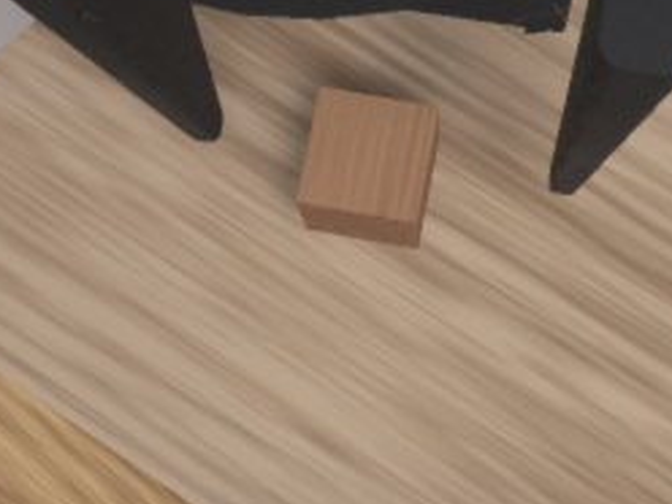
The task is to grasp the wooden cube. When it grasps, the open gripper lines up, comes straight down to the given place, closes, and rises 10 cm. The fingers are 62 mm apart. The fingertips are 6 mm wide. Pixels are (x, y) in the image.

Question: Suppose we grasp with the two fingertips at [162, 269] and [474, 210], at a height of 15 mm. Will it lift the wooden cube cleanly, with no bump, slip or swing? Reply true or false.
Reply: false
